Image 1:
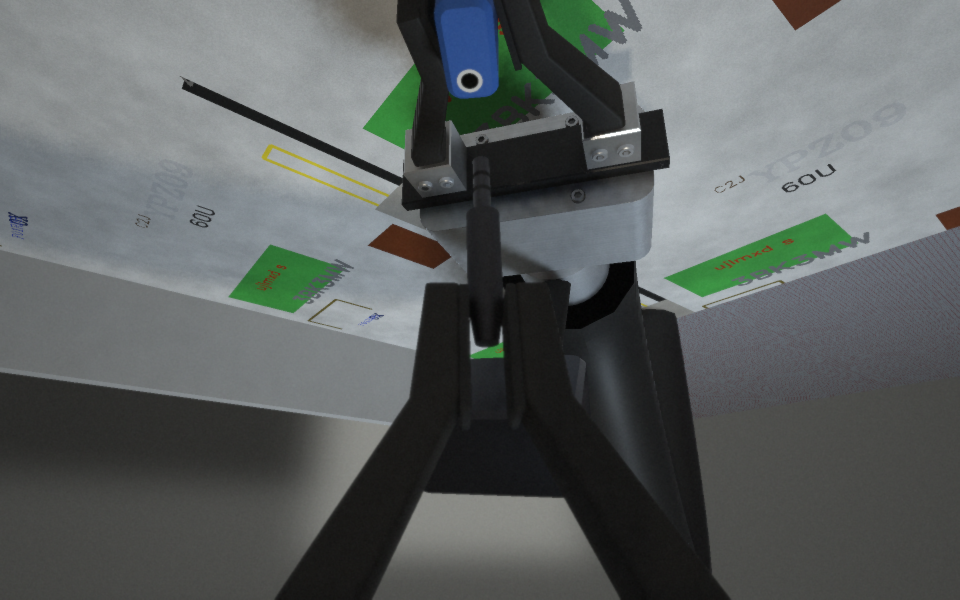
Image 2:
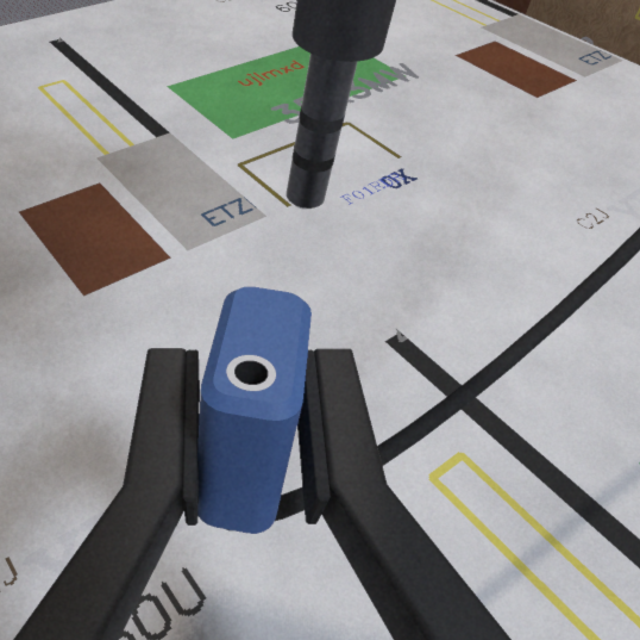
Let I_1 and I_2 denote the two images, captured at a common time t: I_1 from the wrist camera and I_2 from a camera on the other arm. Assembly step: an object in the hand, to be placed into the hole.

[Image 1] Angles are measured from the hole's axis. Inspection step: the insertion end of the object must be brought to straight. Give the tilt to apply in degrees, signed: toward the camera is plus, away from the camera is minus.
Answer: -7°

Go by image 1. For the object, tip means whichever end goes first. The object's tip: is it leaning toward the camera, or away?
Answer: toward

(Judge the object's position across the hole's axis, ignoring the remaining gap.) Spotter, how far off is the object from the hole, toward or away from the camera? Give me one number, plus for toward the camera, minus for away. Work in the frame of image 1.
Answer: -1 mm

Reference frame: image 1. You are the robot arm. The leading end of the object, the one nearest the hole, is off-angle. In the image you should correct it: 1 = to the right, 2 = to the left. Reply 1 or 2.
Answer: 1

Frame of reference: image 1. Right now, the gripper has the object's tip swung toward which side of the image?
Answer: Left

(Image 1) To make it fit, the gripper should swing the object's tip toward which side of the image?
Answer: Right

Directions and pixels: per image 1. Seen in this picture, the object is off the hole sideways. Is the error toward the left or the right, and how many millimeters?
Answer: Toward the right, 3 mm
